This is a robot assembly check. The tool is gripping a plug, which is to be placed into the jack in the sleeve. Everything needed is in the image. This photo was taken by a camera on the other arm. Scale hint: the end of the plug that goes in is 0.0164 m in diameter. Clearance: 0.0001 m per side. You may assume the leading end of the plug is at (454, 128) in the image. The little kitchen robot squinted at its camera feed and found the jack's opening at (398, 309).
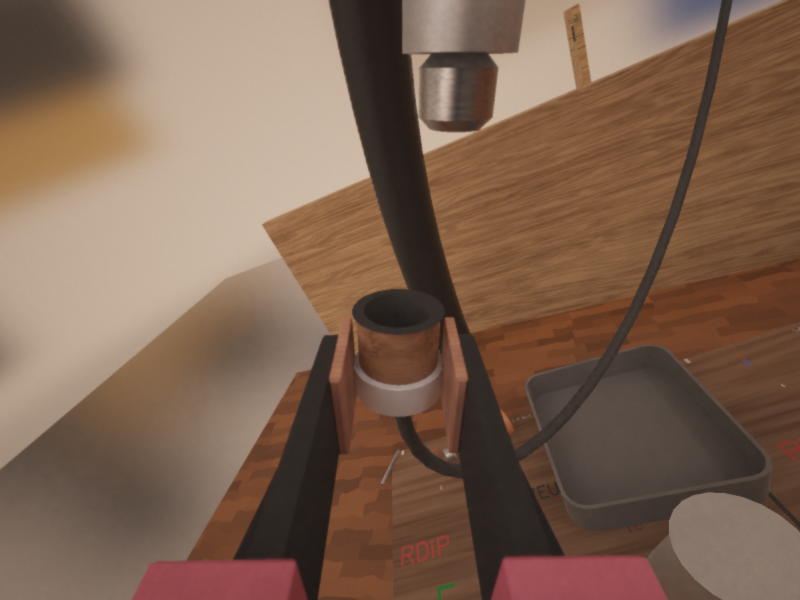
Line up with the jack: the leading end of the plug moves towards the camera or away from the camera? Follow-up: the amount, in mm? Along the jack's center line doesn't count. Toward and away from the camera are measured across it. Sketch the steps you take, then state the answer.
Tip at (454, 128), jack at (398, 309)
Gap along the axis ≈ 39.0 mm
Pushed straight in, it lands at (444, 284)
Its miss has a component of 25.9 px away from the camera
Scale that way ≈ 1.77 px/mm
Offset = 25.9 / 1.77 = 14.6 mm
Final answer: Towards, 14.6 mm
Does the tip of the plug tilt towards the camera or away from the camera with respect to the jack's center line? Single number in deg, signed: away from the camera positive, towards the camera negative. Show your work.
If it were straight, the plug would be seen about 87° from end-on
It's seen about 83° from end-on
Its tail end leans 87 - 83 = 4° towards the camera, so its tip points away from the camera
Final answer: 4
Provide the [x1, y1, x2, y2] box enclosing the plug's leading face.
[429, 125, 480, 132]
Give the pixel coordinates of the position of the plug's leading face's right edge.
(479, 128)
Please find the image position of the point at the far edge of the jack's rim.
(400, 293)
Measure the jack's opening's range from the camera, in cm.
8.9 cm
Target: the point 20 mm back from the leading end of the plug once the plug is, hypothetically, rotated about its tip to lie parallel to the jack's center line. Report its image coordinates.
(461, 17)
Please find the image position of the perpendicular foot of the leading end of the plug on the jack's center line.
(397, 132)
